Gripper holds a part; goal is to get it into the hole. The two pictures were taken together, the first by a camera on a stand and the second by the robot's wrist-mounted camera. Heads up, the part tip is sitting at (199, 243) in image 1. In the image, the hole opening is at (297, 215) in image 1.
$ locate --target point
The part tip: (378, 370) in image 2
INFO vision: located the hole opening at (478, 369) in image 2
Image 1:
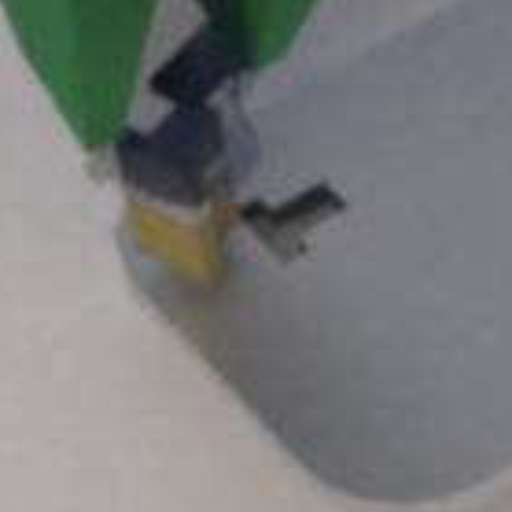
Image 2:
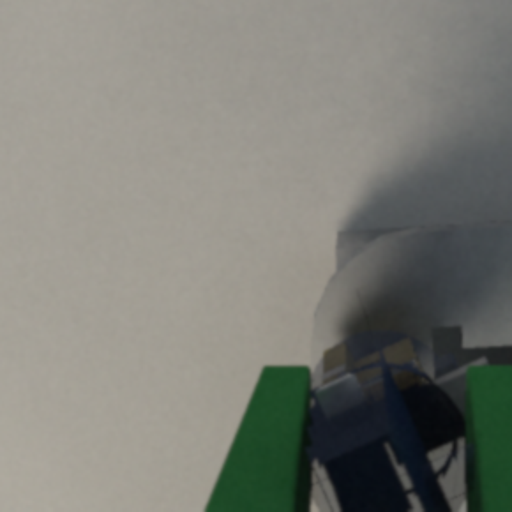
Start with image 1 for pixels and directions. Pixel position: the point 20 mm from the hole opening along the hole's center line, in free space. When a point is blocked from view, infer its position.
(271, 84)
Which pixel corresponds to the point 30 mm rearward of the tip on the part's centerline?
(158, 38)
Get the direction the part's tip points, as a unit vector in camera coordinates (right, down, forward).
[-0.02, 0.55, 0.83]
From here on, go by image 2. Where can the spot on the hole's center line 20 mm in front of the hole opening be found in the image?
(495, 427)
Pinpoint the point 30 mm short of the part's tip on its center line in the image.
(388, 467)
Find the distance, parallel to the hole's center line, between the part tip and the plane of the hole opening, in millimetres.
2.4 mm
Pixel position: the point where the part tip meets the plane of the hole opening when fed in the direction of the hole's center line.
(378, 364)
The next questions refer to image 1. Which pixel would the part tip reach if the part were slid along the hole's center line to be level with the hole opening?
(202, 258)
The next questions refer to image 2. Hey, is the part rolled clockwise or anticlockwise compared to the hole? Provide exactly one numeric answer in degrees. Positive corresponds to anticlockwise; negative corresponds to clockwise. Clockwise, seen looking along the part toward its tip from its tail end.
20
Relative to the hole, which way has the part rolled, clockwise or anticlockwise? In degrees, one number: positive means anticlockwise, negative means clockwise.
20
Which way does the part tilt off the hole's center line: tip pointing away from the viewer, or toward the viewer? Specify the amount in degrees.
0°
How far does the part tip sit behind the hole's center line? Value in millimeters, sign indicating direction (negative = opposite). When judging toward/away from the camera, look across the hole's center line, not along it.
-2.4
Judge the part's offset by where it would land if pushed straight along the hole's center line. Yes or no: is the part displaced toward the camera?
Yes
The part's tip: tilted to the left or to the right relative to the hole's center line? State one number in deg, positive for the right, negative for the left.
-1
